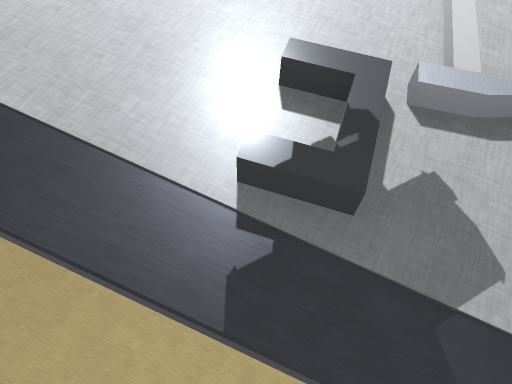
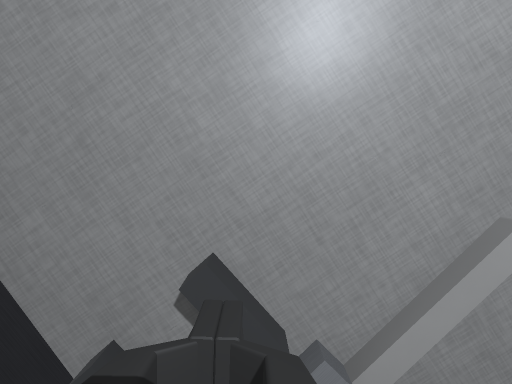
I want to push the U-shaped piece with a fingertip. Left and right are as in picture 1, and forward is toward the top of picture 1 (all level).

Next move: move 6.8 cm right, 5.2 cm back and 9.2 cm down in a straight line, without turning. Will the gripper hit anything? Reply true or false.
true
